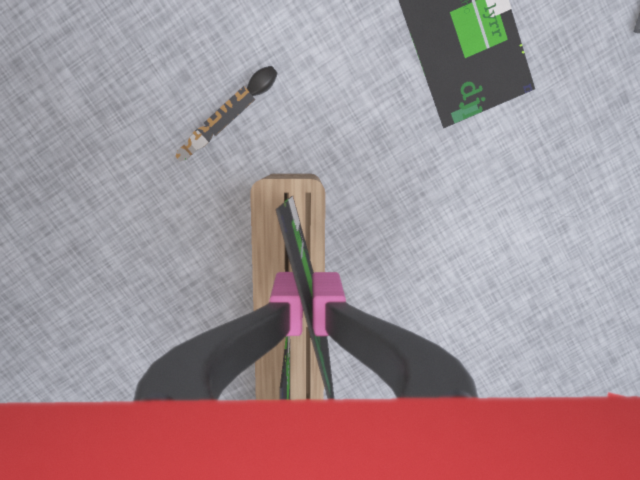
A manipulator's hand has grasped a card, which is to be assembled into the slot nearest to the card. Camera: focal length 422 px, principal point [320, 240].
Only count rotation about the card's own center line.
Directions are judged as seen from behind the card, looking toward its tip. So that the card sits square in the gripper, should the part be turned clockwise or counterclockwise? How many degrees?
clockwise, 15°
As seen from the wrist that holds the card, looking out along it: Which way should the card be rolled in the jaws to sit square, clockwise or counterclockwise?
clockwise
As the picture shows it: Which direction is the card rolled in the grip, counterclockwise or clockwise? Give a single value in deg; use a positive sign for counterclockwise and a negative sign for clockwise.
+15
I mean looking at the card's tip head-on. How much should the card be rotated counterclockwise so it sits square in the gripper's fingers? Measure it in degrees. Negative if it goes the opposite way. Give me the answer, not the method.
+15
